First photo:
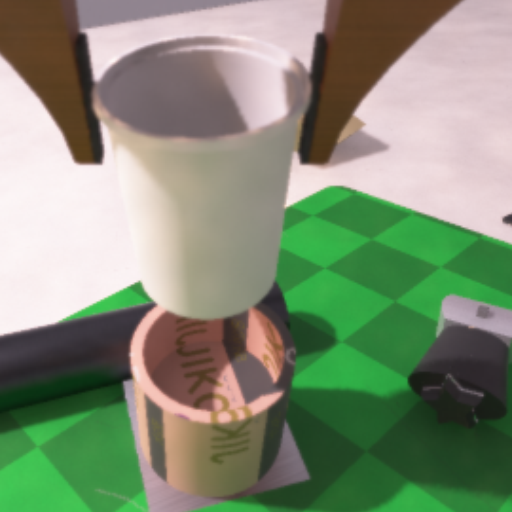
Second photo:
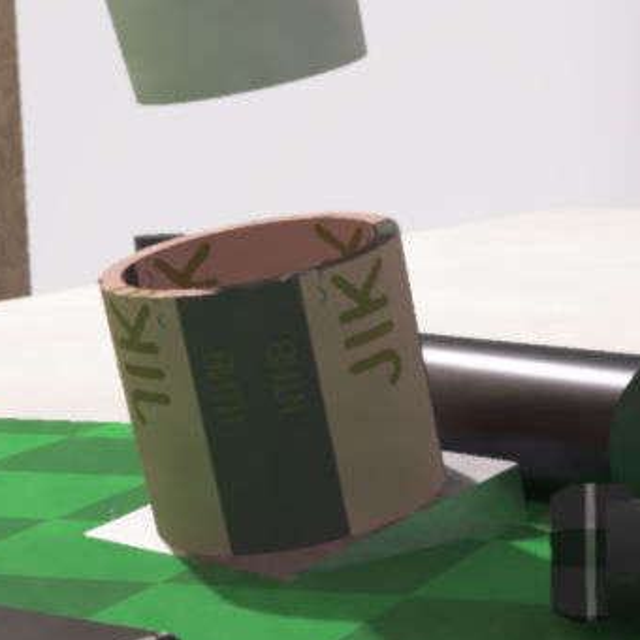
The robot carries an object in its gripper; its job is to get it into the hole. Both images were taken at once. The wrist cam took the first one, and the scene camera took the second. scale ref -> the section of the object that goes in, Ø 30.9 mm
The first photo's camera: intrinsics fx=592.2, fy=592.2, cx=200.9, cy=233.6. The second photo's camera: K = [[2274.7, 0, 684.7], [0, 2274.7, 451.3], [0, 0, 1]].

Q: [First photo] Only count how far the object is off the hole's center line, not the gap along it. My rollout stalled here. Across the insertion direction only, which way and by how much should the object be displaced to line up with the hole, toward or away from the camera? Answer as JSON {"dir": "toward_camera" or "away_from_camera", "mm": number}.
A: {"dir": "toward_camera", "mm": 6.1}
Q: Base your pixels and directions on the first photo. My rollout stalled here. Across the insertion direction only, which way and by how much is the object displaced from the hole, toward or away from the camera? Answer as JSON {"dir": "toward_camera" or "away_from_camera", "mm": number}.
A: {"dir": "away_from_camera", "mm": 6.1}
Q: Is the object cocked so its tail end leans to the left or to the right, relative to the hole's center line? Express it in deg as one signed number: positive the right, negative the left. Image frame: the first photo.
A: -2
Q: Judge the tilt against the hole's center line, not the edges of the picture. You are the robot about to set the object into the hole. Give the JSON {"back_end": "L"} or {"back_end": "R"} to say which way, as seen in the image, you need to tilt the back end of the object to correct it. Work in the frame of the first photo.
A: {"back_end": "R"}
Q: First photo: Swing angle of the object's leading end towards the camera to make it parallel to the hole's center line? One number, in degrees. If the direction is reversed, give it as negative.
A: 1
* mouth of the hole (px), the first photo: [213, 348]
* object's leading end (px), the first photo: [207, 266]
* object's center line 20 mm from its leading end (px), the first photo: [205, 197]
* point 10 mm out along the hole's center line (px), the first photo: [213, 322]
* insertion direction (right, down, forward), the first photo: [-0.01, 0.75, 0.66]
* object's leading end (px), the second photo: [252, 76]
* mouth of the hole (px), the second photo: [249, 252]
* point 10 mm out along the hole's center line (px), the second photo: [234, 179]
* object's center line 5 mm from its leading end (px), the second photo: [243, 39]
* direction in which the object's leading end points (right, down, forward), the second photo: [0.18, 0.93, 0.31]
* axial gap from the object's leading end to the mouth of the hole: 22.3 mm
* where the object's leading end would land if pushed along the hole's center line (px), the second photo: [286, 239]
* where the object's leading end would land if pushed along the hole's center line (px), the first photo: [206, 329]
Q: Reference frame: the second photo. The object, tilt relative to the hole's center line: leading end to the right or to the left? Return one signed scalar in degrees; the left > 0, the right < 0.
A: -2
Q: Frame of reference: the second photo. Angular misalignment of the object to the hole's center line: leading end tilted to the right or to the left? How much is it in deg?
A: right, 2°
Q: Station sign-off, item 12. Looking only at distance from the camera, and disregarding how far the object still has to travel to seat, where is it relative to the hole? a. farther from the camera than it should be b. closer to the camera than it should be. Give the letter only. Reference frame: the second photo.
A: a
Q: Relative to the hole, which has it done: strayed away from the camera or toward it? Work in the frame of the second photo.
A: away
